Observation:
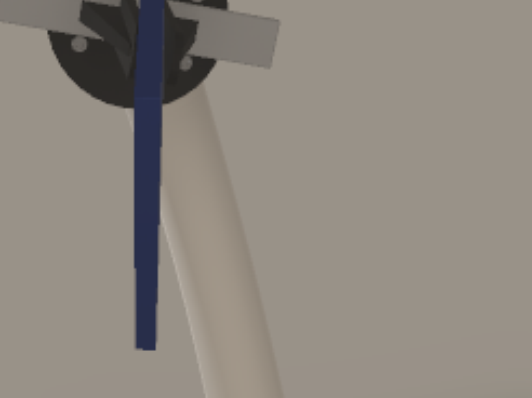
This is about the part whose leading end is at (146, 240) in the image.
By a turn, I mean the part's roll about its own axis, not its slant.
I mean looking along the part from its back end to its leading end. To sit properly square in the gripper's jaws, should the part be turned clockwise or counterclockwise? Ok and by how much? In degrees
counterclockwise, 10°
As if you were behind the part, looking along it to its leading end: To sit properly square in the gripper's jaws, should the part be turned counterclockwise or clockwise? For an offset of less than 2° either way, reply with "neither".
counterclockwise
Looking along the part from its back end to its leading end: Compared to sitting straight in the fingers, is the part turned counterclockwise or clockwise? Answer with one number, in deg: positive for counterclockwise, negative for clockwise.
-10
